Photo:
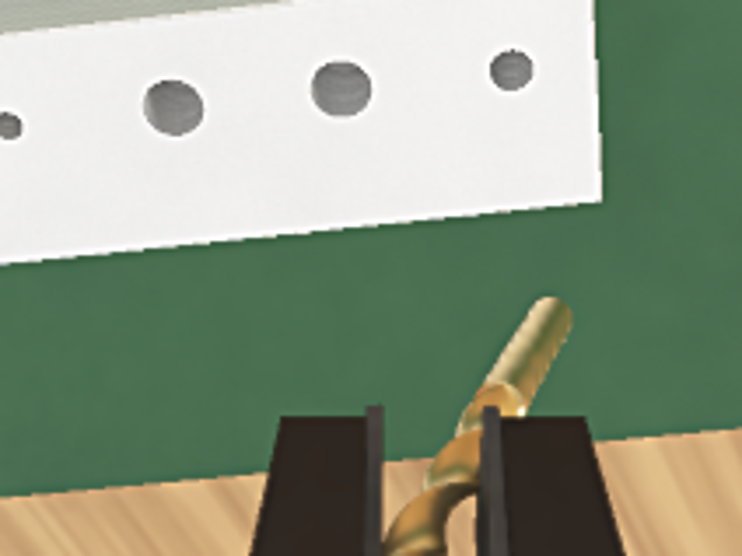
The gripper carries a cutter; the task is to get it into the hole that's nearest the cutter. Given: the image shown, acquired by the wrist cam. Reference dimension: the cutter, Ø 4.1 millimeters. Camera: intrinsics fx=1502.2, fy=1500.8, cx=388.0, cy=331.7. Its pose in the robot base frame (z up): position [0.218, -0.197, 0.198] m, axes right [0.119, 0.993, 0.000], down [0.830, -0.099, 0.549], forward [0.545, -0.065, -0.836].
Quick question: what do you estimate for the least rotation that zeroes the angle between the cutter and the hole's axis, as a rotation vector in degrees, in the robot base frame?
[-14, 17, 0]
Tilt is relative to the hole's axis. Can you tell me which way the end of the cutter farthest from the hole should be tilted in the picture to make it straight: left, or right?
Right
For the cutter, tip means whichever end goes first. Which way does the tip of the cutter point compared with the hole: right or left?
Right
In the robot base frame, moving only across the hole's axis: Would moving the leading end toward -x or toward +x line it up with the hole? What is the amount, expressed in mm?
4.9 mm -x
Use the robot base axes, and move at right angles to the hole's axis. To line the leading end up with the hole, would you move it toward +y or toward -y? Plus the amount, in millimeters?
0.3 mm -y
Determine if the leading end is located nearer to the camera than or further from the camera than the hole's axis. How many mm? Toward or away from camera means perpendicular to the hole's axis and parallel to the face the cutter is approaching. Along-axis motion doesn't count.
4.9 mm further
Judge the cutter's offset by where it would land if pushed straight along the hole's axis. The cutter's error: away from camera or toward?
Away from the camera.
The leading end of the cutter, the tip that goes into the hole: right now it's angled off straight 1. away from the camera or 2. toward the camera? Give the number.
1
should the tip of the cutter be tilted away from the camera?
no
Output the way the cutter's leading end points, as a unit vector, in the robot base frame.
[0.29, 0.24, -0.93]
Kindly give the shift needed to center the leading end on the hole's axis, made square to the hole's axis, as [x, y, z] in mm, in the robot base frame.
[-4.9, -0.3, 0.0]
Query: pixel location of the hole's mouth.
(511, 70)
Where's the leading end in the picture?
(551, 317)
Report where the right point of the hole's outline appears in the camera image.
(533, 66)
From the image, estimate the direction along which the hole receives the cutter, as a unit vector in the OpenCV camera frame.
[0.00, -0.55, 0.84]
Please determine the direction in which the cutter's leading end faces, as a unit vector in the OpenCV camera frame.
[0.27, -0.29, 0.92]
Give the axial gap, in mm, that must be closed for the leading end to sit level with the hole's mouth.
46.2 mm
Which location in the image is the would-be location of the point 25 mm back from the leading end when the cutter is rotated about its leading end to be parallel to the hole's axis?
(580, 485)
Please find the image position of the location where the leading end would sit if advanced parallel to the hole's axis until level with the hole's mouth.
(516, 108)
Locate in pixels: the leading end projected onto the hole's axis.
(545, 272)
